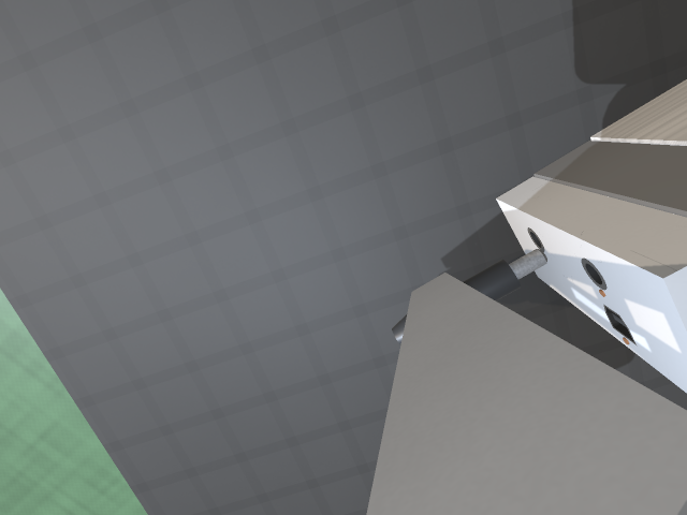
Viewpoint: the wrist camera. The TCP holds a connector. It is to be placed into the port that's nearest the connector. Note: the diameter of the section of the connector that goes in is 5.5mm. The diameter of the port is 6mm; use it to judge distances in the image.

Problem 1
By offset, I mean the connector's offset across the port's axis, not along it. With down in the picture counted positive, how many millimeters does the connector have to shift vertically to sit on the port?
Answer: -5.2 mm
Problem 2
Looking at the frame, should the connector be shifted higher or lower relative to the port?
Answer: Higher
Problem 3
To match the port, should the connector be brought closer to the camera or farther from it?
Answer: Farther
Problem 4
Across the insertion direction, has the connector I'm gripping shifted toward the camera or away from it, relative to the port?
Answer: It has shifted toward the camera.
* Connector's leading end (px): [543, 254]
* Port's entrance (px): [536, 239]
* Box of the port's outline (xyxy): [530, 231, 541, 247]
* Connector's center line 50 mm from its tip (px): [403, 334]
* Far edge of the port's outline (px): [534, 240]
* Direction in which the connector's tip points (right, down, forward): [0.84, -0.52, -0.16]
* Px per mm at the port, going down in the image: 3.2
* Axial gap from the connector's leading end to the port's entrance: 1.3 mm
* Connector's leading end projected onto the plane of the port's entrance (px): [547, 252]
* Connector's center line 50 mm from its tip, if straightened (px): [403, 333]
